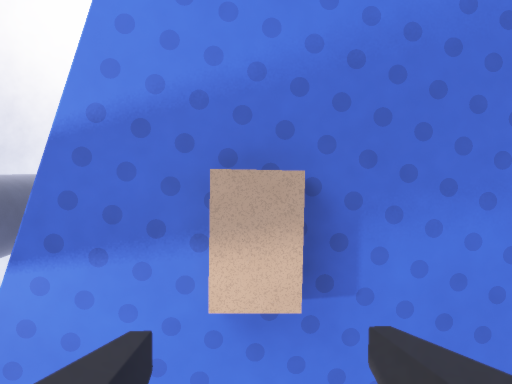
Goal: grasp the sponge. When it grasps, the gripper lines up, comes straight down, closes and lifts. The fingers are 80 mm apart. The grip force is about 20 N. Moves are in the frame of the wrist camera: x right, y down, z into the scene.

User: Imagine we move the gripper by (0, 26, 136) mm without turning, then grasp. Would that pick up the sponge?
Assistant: Yes.

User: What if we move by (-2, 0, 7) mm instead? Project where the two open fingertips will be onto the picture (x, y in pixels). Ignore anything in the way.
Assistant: (153, 342) and (358, 337)

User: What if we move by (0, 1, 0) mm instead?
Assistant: (152, 352) and (368, 347)

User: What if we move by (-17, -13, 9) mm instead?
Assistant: (115, 307) and (319, 304)

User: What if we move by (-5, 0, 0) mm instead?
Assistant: (138, 350) and (354, 345)

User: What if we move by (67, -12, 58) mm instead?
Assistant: (312, 279) and (462, 277)

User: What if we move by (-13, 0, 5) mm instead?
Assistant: (120, 344) and (329, 339)

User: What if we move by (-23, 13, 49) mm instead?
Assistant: (133, 336) and (294, 332)

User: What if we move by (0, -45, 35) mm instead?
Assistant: (173, 220) and (346, 219)
